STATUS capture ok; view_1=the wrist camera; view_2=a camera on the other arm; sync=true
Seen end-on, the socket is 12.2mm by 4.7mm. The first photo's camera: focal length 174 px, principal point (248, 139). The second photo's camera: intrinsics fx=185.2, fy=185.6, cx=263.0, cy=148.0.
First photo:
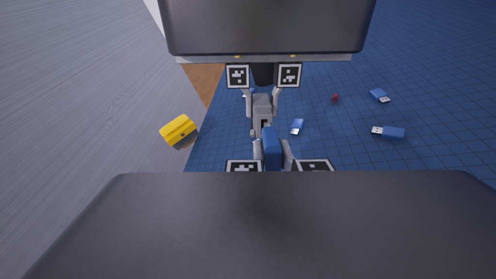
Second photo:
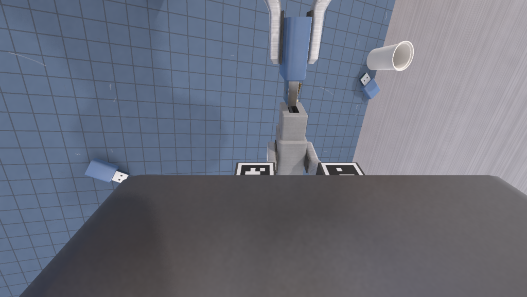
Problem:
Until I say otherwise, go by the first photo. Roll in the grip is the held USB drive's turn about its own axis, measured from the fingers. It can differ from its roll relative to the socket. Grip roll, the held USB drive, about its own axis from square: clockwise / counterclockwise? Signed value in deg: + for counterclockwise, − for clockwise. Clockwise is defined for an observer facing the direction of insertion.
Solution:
5

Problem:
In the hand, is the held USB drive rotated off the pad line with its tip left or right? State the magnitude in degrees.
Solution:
0°

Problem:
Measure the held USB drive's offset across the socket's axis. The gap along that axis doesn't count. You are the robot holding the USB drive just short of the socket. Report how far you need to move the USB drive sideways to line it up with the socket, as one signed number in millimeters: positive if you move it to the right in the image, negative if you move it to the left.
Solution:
-2 mm

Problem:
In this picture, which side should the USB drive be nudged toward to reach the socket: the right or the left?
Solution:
It should be nudged toward the left.

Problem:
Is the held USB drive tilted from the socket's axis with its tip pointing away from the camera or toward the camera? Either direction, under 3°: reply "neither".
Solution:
neither

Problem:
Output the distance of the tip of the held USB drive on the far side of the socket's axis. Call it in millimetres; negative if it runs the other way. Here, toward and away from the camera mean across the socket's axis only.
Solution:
1

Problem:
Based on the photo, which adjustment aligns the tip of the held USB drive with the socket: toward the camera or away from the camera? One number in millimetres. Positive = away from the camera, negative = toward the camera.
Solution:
-1
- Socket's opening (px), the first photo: (264, 126)
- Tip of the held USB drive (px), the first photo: (266, 129)
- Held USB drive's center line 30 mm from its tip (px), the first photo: (272, 155)
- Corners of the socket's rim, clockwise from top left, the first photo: (260, 119), (267, 119), (267, 134), (260, 134)
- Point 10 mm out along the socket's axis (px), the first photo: (265, 133)
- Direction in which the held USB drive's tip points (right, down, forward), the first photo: [-0.01, -0.53, 0.85]
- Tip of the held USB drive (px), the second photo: (289, 102)
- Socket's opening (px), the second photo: (292, 108)
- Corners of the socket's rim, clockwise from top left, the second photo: (286, 104), (295, 104), (299, 112), (289, 113)
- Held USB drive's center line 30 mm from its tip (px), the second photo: (294, 30)
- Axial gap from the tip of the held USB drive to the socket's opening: 3 mm
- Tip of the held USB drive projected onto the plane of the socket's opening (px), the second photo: (289, 107)
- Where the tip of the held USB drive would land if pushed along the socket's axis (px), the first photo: (266, 127)
